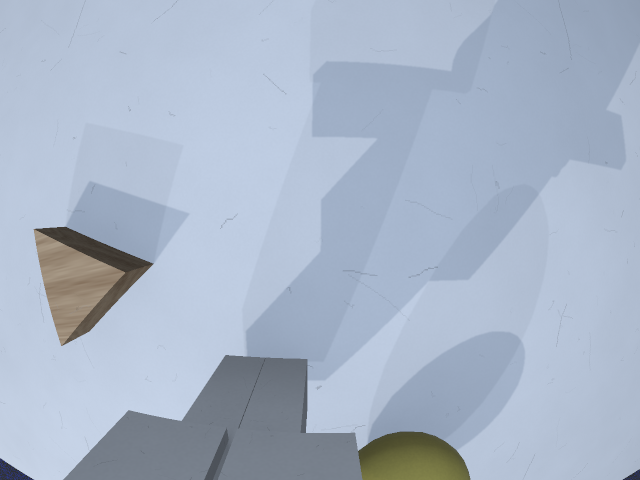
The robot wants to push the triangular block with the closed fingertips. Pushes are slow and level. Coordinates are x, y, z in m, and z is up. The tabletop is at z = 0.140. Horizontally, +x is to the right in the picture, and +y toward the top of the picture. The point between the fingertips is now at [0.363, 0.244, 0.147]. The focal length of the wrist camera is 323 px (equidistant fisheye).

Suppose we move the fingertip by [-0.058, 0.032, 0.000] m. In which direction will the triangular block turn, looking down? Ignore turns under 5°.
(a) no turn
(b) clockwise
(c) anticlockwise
c

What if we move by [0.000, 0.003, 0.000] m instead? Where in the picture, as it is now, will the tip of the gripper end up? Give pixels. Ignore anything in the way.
[266, 372]

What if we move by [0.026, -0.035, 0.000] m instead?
[341, 457]

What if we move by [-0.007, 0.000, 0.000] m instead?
[245, 380]

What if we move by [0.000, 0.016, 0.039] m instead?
[234, 405]
